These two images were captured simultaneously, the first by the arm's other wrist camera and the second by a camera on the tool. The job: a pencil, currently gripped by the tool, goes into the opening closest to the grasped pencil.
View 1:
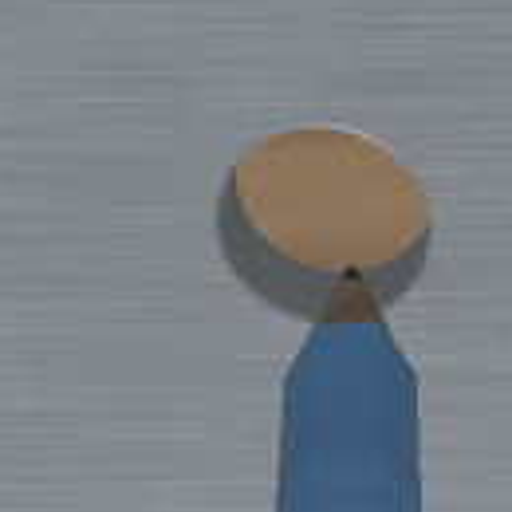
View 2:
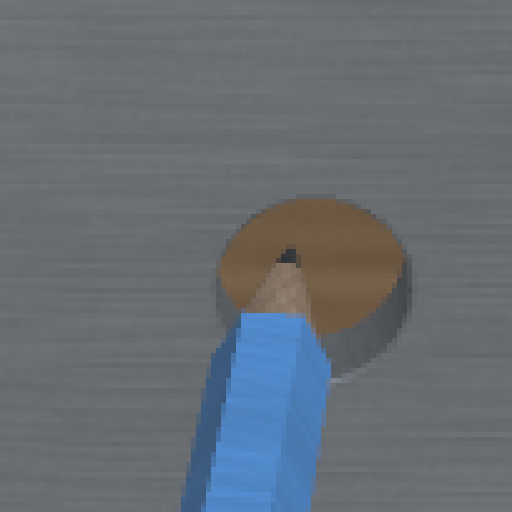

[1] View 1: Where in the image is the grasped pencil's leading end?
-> (351, 271)
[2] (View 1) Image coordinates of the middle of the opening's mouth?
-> (323, 226)
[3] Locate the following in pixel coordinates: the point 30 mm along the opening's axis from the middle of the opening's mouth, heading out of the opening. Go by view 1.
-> (261, 449)
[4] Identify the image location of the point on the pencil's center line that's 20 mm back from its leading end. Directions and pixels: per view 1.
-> (350, 401)
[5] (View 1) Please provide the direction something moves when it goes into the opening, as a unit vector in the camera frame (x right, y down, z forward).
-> [0.00, -0.50, 0.87]
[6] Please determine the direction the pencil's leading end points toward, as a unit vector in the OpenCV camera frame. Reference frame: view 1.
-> [-0.10, -0.46, 0.88]
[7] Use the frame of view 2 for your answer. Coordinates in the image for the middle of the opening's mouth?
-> (312, 293)
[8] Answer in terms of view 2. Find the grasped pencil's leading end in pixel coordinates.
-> (290, 252)
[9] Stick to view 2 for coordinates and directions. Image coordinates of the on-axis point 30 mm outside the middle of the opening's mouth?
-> (328, 487)
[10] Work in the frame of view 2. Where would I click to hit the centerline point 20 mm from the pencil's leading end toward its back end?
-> (266, 386)
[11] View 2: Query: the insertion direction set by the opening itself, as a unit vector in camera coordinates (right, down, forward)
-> [0.01, -0.61, 0.79]
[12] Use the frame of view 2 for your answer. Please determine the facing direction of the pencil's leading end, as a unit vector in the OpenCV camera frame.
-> [0.11, -0.64, 0.76]
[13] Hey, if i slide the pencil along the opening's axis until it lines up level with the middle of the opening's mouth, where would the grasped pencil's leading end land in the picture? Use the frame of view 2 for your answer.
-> (290, 251)
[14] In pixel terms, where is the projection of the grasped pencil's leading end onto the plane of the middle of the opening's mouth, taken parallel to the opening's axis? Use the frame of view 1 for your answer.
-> (352, 269)
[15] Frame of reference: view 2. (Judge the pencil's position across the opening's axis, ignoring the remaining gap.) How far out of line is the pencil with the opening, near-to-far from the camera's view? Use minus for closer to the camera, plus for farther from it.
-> -3.2 mm
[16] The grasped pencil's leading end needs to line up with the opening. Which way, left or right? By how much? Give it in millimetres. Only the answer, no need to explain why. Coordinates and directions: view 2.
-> 1.3 mm right
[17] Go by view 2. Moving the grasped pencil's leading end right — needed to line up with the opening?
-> Yes
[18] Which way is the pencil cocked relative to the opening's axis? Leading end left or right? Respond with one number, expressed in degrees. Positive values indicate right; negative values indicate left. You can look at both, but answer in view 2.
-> 6
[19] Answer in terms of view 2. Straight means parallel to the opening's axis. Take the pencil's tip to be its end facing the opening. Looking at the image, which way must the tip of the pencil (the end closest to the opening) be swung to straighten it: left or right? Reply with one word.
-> left
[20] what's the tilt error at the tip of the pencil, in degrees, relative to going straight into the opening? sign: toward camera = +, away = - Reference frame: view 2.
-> +2°
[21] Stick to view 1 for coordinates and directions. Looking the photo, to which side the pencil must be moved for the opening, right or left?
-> Left
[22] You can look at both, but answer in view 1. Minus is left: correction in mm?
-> -2.5 mm
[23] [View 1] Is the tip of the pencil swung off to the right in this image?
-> No.
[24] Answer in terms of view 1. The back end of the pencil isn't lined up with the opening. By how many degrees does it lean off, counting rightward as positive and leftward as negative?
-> +5°
